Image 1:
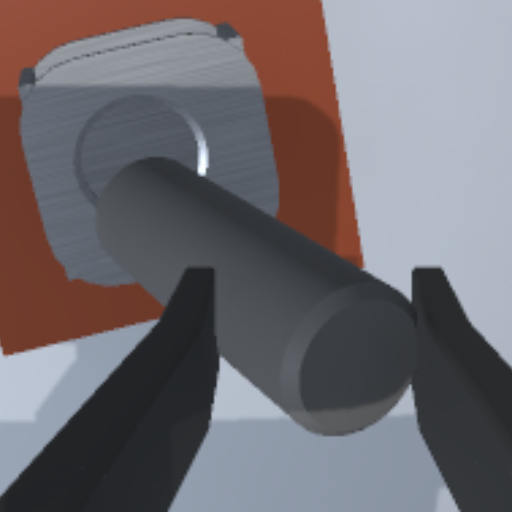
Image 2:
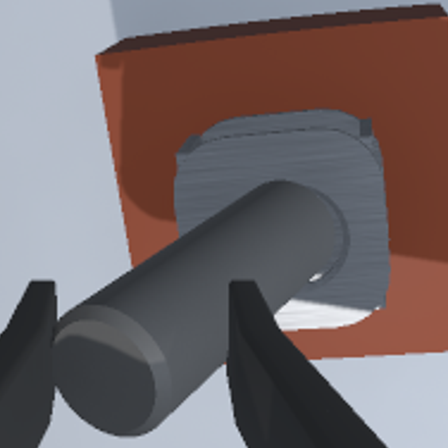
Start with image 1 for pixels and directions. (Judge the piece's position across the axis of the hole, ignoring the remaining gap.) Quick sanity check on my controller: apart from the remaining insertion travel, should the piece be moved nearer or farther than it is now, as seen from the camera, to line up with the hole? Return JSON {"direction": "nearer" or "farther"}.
{"direction": "nearer"}
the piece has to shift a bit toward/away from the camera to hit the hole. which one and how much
toward, 7.7 mm
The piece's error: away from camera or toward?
Away from the camera.
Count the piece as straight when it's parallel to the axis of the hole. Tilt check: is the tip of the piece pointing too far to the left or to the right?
left
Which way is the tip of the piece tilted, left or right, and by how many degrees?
Left, 17 degrees
